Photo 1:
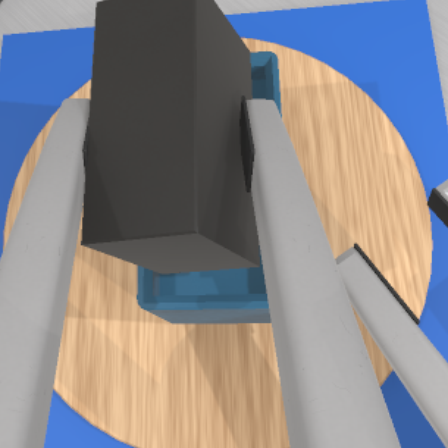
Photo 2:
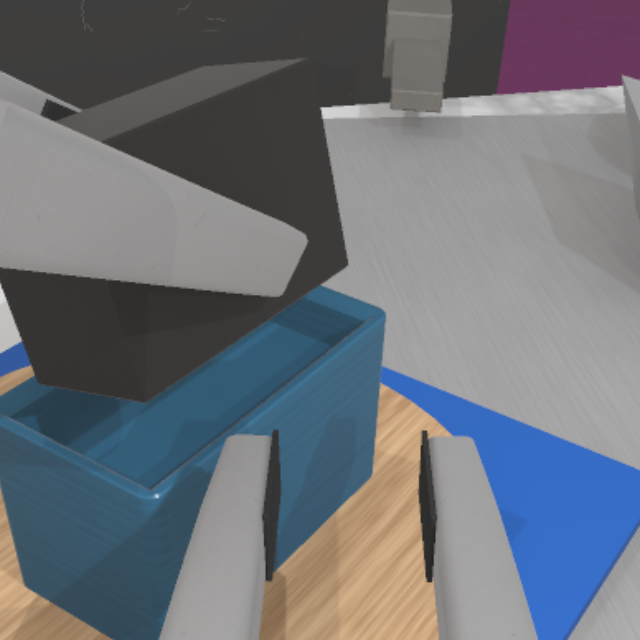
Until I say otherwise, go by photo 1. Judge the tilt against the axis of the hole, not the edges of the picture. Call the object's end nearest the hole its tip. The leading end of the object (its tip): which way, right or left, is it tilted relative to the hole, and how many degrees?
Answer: Right, 15°
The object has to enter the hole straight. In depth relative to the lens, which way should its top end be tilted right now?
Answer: Toward the lens
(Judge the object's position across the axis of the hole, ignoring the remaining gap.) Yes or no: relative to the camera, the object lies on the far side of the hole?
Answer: Yes
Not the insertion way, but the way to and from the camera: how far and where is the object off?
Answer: 1.2 mm too far from the camera
